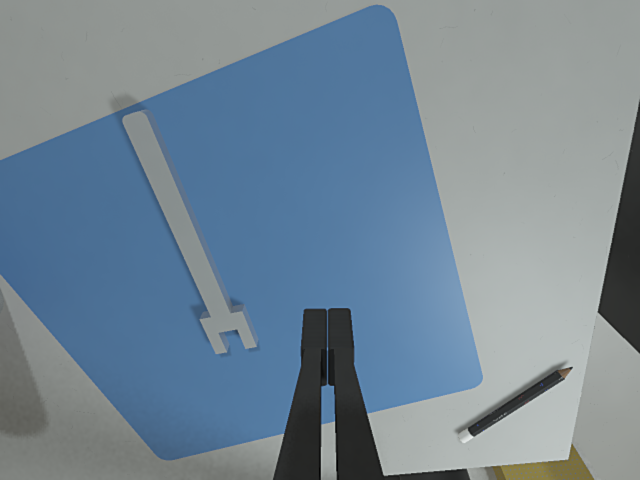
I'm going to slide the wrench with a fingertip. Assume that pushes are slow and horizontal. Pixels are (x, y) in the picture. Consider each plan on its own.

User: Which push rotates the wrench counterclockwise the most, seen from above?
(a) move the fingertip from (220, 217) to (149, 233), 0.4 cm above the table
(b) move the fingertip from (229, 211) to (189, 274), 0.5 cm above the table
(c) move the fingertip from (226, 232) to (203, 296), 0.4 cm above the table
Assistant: (a)

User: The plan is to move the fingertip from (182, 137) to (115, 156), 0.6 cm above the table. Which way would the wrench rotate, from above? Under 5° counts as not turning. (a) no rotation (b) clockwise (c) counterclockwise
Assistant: c

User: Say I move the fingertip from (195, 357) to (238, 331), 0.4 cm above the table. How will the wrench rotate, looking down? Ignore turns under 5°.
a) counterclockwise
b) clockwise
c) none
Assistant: a

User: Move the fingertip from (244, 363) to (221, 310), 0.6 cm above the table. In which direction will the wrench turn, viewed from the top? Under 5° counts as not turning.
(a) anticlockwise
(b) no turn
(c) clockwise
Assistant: b

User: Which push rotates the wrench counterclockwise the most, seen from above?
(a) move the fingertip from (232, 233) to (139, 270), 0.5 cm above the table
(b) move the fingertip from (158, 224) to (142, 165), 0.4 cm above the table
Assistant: (a)
